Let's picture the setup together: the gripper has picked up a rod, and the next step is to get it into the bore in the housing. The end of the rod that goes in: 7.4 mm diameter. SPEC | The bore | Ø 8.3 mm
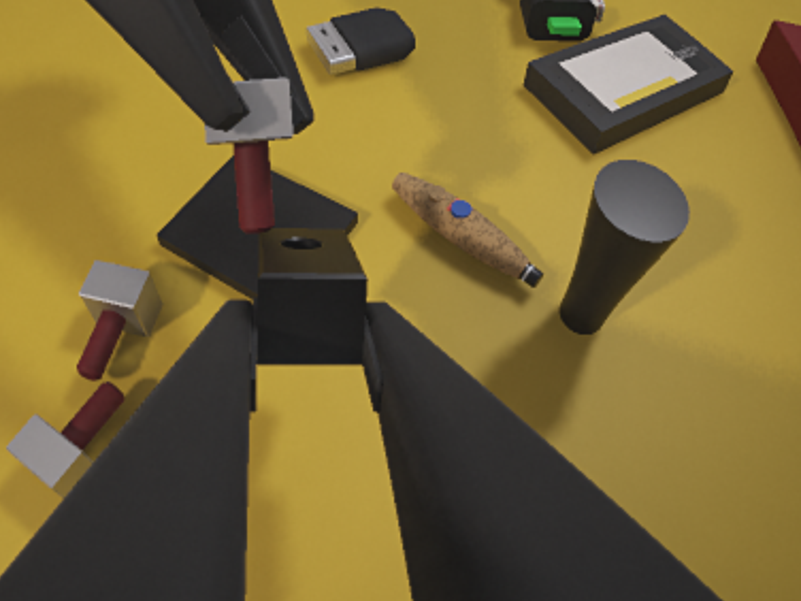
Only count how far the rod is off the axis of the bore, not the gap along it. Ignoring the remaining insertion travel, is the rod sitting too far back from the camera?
Yes.

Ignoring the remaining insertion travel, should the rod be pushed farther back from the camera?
No.

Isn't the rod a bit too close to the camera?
No

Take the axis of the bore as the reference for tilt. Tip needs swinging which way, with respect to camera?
Away from the camera.

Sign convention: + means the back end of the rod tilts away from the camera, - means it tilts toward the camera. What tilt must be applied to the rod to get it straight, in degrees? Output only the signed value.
-7

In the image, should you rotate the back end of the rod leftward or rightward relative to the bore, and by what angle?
Rightward, 5°

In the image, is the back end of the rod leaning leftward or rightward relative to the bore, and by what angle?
Leftward, 5°

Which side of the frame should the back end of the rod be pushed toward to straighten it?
Right

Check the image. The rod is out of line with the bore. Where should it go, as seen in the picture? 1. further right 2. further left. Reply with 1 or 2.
1

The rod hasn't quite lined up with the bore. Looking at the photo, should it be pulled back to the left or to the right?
It should be pulled back to the right.
